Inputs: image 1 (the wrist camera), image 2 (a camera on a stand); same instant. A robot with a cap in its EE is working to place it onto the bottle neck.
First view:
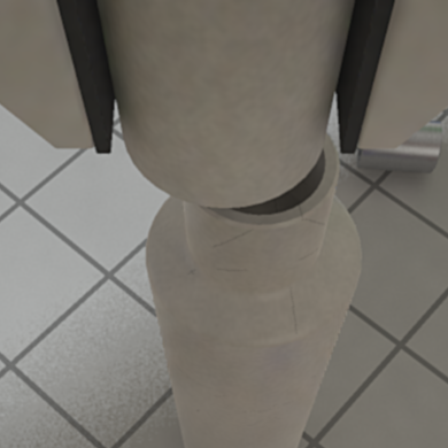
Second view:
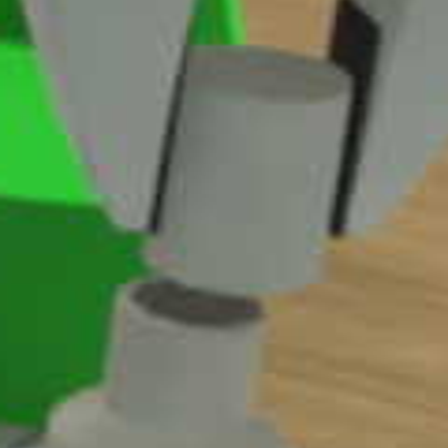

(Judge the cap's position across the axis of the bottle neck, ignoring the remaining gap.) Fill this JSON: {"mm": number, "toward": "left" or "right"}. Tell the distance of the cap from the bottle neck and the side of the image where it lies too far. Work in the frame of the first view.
{"mm": 3.9, "toward": "left"}
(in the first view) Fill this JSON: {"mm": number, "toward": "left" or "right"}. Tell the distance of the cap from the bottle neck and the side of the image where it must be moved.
{"mm": 3.9, "toward": "right"}
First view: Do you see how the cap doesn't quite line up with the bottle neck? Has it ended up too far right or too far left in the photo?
It's ended up too far left.
